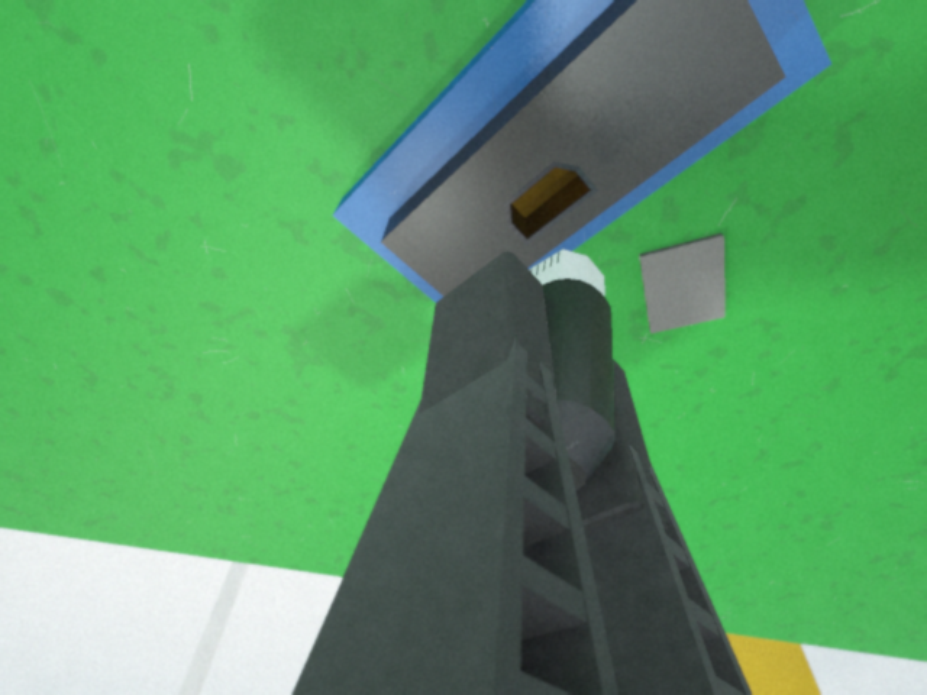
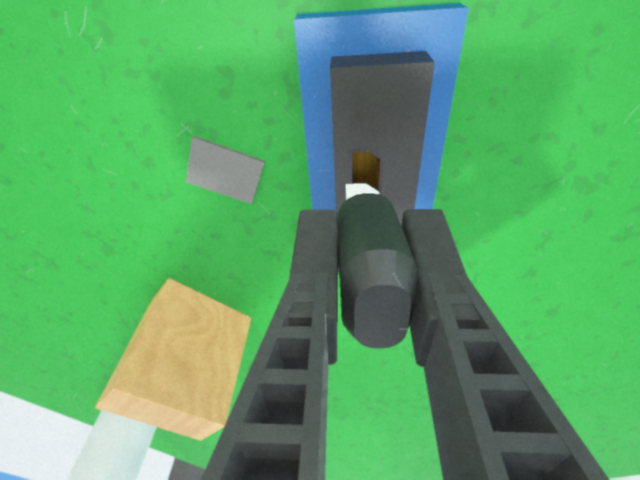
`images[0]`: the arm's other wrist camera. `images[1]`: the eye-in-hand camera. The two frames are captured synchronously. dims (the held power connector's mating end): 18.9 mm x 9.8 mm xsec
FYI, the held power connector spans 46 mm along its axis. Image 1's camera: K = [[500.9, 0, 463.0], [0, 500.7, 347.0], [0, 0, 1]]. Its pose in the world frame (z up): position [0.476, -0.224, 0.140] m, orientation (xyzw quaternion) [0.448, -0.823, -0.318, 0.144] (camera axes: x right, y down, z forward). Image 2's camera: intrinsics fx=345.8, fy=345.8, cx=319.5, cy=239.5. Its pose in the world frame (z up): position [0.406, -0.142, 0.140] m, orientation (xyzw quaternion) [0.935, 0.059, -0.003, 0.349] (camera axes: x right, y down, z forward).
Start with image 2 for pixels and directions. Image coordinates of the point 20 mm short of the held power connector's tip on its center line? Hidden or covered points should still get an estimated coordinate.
[368, 247]
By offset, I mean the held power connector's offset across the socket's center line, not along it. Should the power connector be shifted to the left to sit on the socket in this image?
No
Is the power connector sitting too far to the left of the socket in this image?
Yes
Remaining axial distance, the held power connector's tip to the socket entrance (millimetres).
28.1 mm
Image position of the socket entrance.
[365, 175]
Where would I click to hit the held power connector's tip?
[361, 212]
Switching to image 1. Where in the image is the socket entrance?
[545, 201]
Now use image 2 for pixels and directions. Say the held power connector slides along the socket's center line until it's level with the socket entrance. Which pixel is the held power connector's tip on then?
[358, 167]
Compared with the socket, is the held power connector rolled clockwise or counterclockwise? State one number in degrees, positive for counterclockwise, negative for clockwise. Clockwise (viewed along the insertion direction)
-1.4
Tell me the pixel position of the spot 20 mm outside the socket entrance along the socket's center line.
[368, 206]
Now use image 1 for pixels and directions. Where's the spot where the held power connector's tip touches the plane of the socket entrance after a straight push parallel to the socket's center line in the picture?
[540, 218]
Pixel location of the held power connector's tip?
[550, 281]
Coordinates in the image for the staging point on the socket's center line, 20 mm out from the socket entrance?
[552, 242]
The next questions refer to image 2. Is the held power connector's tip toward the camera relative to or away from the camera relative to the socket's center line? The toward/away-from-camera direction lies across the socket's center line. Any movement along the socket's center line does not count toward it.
Toward
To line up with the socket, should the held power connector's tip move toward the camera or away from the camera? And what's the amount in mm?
3.8 mm away
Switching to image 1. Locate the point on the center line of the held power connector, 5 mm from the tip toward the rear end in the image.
[548, 297]
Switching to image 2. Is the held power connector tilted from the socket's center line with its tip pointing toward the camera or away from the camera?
Away
